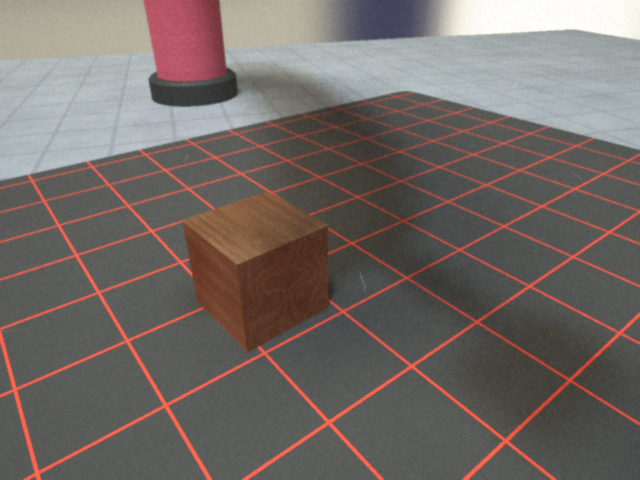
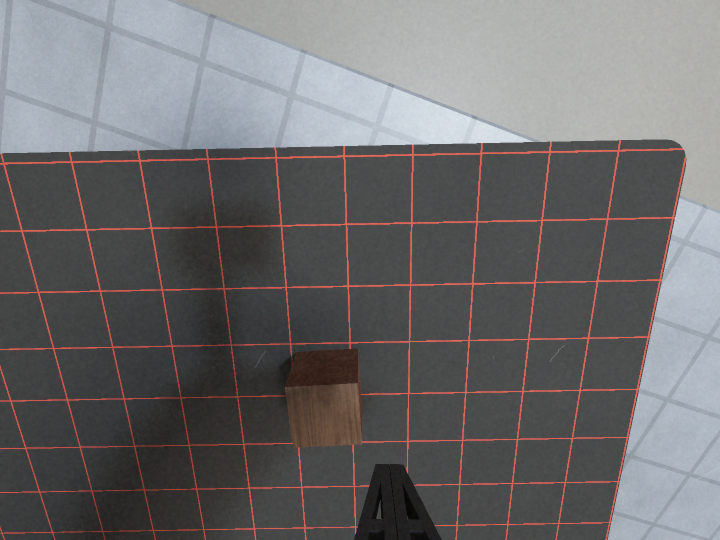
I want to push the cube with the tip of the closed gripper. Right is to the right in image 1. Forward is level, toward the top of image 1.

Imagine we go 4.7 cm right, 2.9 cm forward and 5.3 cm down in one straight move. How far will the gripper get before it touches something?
All the way
